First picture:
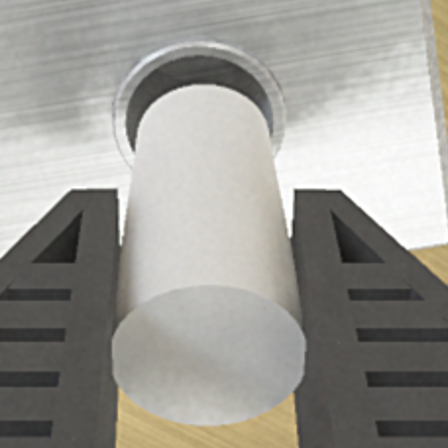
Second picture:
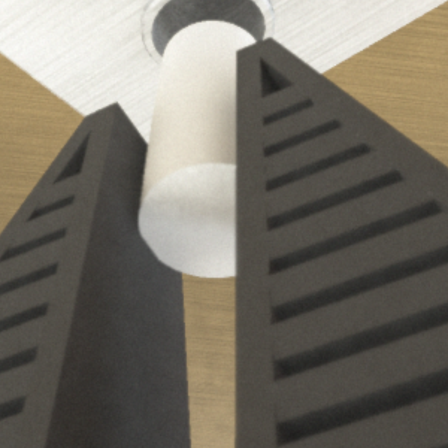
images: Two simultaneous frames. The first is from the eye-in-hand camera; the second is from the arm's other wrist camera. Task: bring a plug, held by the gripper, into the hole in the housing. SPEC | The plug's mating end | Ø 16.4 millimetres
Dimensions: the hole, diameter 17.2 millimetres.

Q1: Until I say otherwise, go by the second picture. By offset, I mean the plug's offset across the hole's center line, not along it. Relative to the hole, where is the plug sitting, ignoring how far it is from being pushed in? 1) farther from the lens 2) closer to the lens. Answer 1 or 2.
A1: 1
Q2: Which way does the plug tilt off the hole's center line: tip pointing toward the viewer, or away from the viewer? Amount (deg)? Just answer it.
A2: away, 10 deg
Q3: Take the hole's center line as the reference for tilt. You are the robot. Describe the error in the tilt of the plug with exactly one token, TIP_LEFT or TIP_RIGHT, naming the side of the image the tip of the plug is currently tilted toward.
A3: TIP_RIGHT
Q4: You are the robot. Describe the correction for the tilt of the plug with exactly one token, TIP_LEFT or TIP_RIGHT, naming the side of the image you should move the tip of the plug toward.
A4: TIP_LEFT
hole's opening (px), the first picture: (199, 123)
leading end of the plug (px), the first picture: (203, 139)
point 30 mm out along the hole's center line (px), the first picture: (203, 266)
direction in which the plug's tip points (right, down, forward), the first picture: [0.00, -0.51, 0.86]
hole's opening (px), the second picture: (208, 31)
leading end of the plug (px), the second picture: (212, 63)
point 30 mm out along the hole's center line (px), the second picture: (229, 195)
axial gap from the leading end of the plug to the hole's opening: 5.8 mm
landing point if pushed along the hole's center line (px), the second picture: (209, 36)
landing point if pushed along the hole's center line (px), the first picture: (202, 116)
